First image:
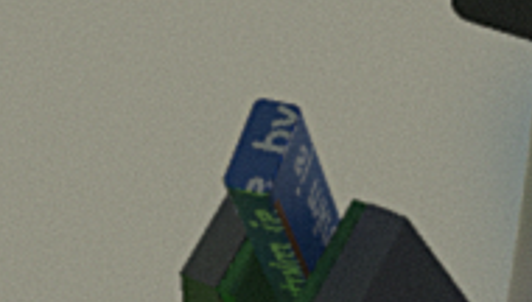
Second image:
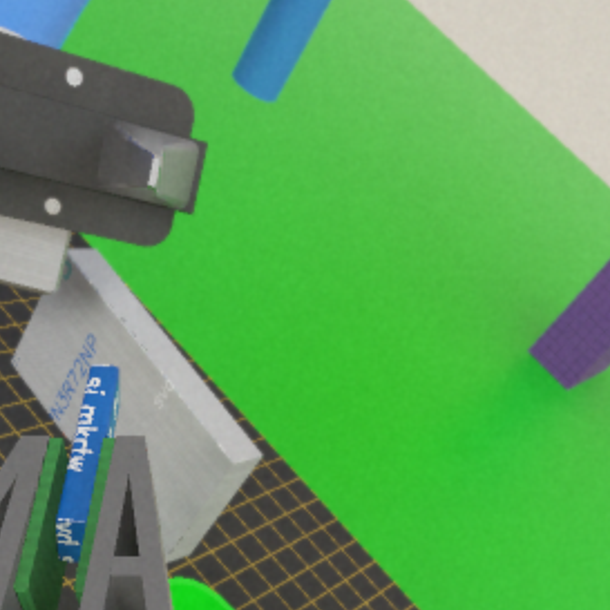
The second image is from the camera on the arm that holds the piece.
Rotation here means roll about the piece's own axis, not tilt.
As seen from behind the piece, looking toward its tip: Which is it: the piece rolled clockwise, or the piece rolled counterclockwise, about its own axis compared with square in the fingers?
Clockwise
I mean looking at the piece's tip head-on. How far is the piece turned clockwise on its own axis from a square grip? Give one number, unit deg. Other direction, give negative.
-9.2
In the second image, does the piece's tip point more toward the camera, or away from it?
Away
